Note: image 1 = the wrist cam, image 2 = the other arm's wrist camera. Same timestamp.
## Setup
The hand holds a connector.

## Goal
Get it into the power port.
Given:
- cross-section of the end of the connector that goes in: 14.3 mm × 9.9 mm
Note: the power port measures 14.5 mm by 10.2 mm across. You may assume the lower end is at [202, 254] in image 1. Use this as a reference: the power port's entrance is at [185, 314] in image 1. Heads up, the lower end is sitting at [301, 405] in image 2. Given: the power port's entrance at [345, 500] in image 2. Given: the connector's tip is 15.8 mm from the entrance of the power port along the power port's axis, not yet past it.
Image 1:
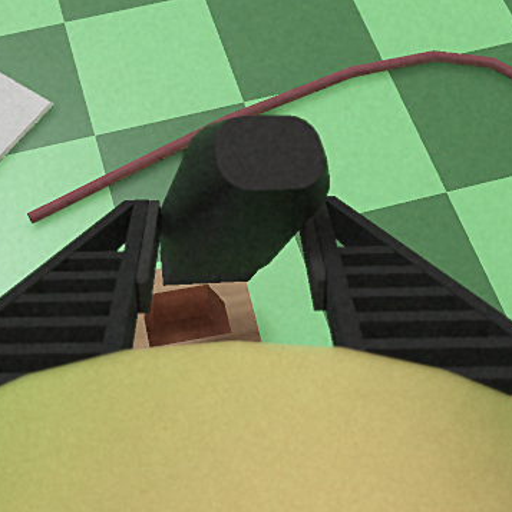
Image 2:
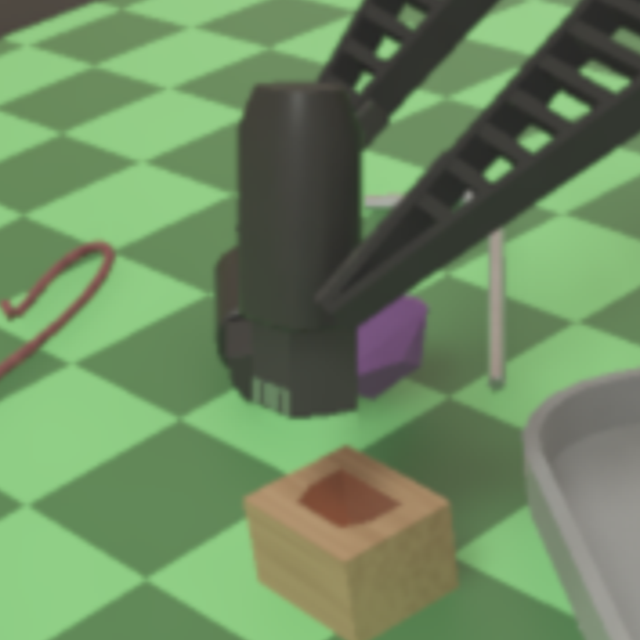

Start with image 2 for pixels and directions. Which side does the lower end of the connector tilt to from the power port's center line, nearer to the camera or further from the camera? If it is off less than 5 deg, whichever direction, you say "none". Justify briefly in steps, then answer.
If it were straight, the connector would be seen about 60° from end-on
It's seen about 74° from end-on
Its top leans 74 - 60 = 14° further from the camera, so its lower end points nearer to the camera
Answer: nearer
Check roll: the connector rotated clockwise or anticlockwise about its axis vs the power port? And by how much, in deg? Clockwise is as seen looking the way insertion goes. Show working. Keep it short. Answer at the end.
Across its lower end, its midline runs from [271, 411] to [330, 400]
Matched to the power port, that would run from [273, 412] to [329, 399]
So it's rolled about 4° clockwise
Answer: clockwise, 4 deg
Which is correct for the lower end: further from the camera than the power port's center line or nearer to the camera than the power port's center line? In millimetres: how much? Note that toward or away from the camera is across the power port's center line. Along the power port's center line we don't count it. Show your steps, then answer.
Image 2: lower end at [301, 405], power port at [345, 500]
Image 1: lower end at [202, 254], power port at [185, 314]
Let g be the gap along the axis, d the offset away from image 2's camera, and s the offset to the right in image 2
s ≈ -4.3 mm
In image 2 it looks 14.1 mm out along the axis: 0.84 g + 0.55 d + 0.01 s = 14.1
In image 1 it looks 3.2 mm across the axis (right is positive): 0.91 d - 0.41 s = 3.2
Solving: g = 15.8 mm, d = 1.6 mm
Answer: further, 1.6 mm
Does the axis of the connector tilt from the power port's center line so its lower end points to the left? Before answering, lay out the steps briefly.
Lower end at [301, 405]
30 mm back along its center line: [299, 196]
If it were straight, that would be at [275, 214]
The difference has a component of 25.9 px to the right
At about 7.36 px/mm, that's 25.9 / 7.36 = 3.5 mm
Its top leans asin(3.5 / 30) = 7° that way, so its lower end points to the left
Answer: yes
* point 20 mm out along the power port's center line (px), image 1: [183, 261]
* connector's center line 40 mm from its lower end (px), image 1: [259, 167]
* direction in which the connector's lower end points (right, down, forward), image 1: [-0.16, 0.34, 0.93]
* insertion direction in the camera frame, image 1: [0.02, 0.53, 0.85]
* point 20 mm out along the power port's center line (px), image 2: [329, 381]
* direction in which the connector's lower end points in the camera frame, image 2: [-0.04, 0.94, 0.35]
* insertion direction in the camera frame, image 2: [0.02, 0.81, 0.58]
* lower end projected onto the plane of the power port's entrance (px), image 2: [315, 498]
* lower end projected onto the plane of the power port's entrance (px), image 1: [202, 297]
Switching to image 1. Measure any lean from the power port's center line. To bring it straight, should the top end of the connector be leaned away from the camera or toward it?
Lean it 12 degrees away from the camera.
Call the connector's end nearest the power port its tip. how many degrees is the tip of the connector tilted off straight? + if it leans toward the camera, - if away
-12°
